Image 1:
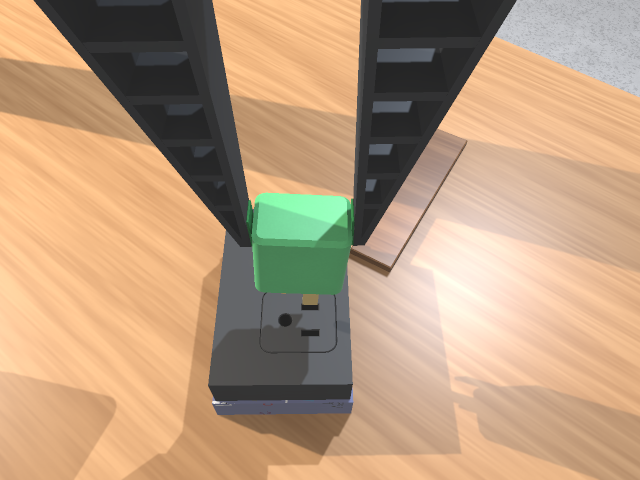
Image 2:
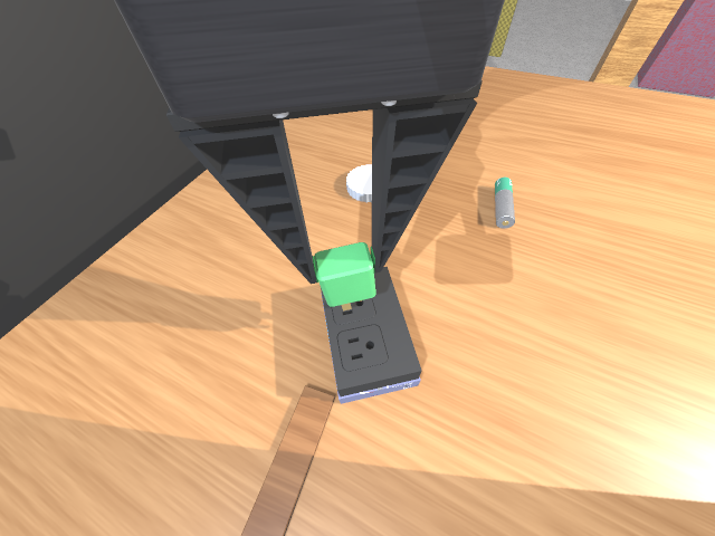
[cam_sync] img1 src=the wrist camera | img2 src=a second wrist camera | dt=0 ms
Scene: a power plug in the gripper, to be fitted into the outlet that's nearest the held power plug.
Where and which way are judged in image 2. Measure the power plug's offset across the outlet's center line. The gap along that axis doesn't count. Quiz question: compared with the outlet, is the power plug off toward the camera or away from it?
Toward it
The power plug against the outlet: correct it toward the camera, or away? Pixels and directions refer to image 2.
away
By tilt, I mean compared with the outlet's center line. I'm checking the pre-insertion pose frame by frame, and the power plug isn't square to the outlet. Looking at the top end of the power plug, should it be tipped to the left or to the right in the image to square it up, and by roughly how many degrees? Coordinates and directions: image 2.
To the right, about 3°
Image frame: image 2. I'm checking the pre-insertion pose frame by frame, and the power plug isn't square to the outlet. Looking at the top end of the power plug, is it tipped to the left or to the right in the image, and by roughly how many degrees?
To the left, about 3°
